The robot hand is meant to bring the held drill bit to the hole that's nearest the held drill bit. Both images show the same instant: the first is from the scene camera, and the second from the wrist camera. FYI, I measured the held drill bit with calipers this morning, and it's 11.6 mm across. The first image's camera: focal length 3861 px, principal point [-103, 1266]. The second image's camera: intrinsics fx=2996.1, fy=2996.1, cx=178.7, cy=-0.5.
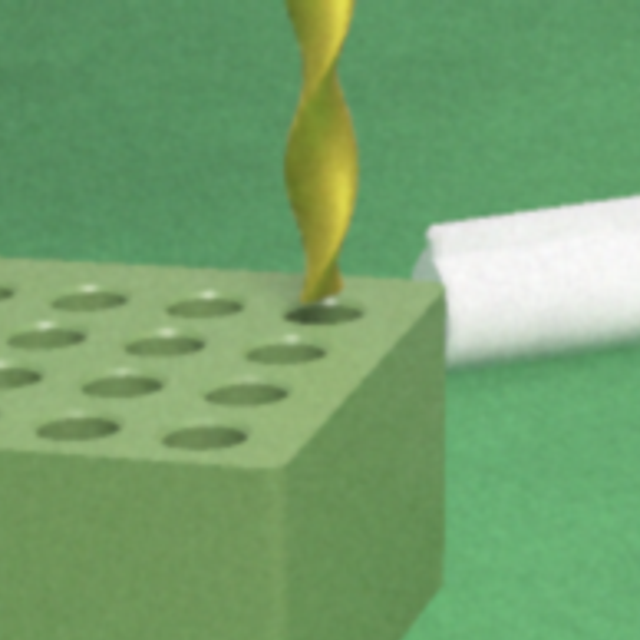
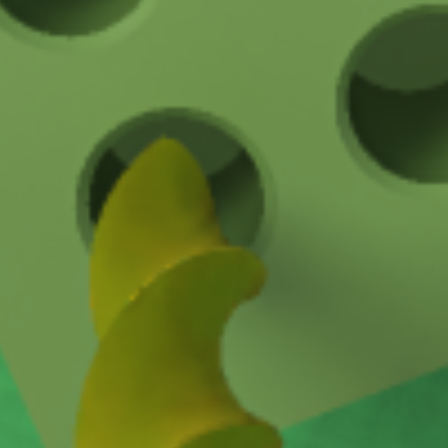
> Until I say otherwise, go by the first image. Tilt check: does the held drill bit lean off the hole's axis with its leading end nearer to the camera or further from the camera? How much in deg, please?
0 degrees
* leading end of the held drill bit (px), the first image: [322, 292]
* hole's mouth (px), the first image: [323, 311]
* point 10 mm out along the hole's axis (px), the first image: [322, 247]
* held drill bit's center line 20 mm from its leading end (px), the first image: [320, 163]
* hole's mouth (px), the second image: [176, 205]
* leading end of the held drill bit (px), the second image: [178, 216]
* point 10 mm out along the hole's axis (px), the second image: [176, 250]
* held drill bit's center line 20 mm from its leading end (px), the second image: [178, 314]
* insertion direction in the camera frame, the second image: [0.00, -0.23, 0.97]
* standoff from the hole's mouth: 2.9 mm
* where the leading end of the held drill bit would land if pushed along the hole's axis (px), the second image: [178, 204]
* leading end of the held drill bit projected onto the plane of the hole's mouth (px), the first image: [322, 311]
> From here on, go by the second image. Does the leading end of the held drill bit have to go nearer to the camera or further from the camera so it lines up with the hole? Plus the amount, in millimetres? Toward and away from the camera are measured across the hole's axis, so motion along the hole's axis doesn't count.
0.1 mm further
